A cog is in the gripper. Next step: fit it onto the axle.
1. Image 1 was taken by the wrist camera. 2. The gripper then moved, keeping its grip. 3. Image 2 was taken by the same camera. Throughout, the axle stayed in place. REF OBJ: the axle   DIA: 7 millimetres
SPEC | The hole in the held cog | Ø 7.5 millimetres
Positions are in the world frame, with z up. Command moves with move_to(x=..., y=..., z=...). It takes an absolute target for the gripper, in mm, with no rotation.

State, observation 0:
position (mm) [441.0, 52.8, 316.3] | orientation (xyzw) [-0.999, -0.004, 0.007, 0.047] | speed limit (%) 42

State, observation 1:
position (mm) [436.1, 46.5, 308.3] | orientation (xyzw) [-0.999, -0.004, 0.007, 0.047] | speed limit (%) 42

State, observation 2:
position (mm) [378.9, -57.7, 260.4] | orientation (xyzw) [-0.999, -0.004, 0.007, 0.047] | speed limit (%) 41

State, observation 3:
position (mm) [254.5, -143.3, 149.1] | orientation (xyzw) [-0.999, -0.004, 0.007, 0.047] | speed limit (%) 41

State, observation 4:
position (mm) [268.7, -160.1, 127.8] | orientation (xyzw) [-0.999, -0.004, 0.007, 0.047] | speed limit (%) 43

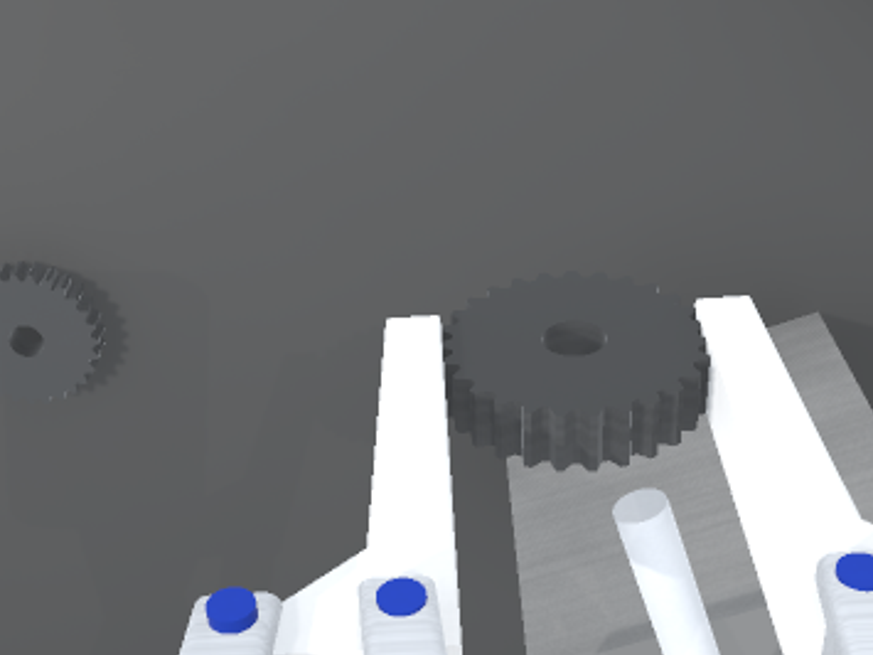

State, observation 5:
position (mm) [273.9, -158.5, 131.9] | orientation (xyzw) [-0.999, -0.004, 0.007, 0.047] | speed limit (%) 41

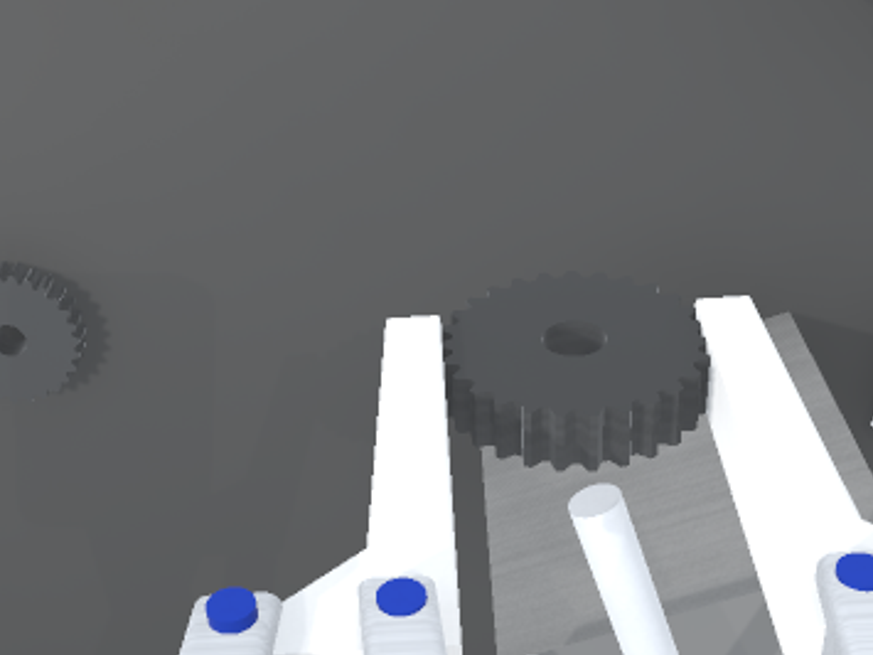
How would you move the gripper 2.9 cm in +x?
move_to(x=302.9, y=-158.5, z=131.9)
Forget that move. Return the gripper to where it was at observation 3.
move_to(x=254.5, y=-143.3, z=149.1)
